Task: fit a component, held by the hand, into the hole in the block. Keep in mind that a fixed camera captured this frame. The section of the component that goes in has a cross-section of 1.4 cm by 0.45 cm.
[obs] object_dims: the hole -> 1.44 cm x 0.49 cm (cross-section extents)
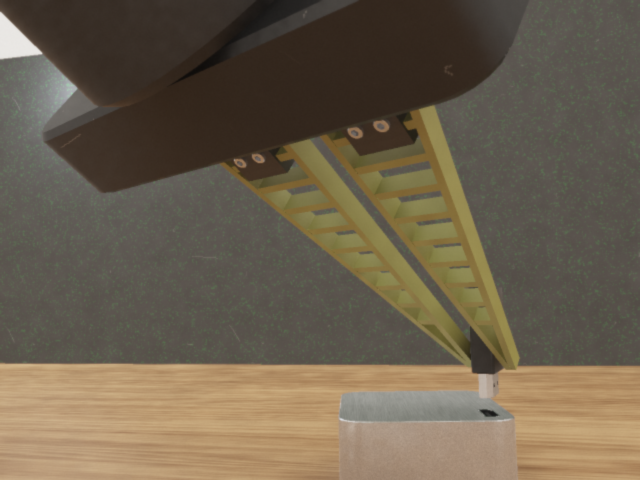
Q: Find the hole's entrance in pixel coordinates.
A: (489, 413)
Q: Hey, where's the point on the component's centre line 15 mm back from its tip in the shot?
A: (488, 354)
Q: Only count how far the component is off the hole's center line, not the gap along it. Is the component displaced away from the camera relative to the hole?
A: No
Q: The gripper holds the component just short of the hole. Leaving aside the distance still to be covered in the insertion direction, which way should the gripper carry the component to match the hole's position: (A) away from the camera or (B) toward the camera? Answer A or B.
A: A
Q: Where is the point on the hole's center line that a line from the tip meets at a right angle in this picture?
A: (488, 394)
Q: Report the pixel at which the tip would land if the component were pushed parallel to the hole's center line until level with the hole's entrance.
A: (490, 415)
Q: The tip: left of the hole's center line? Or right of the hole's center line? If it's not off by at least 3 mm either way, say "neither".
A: neither
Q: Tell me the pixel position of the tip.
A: (490, 395)
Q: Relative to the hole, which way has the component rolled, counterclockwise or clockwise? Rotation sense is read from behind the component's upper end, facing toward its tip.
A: Clockwise
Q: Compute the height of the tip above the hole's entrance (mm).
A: 6.9 mm
